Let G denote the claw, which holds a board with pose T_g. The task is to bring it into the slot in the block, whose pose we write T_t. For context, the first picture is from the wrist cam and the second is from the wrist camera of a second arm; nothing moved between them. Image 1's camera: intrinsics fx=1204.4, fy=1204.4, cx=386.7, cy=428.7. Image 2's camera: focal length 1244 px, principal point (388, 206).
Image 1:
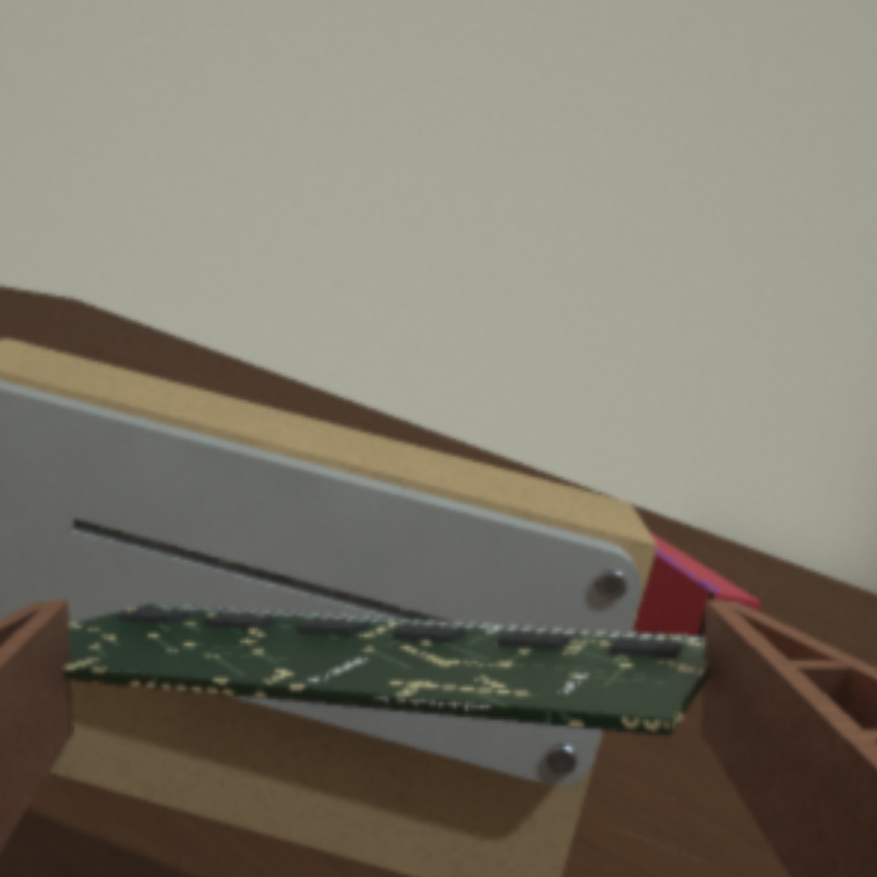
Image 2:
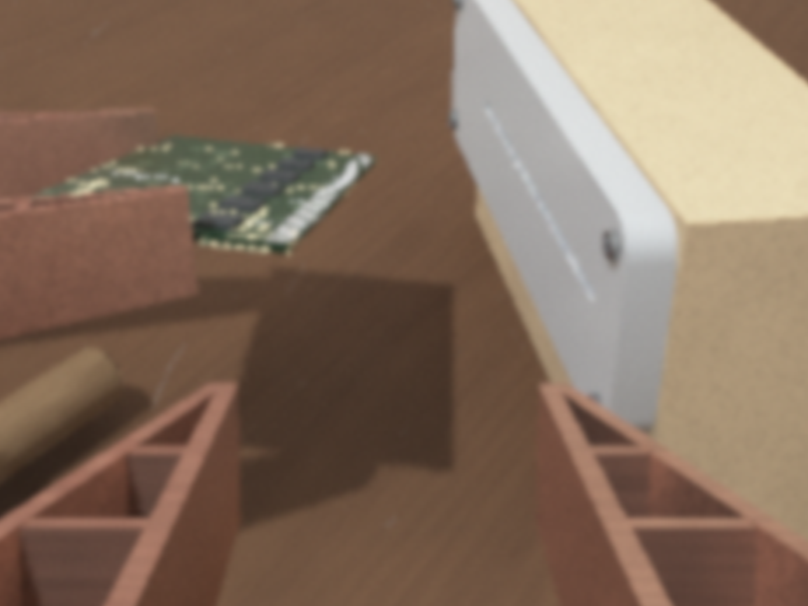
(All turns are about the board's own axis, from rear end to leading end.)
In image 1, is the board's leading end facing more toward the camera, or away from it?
away
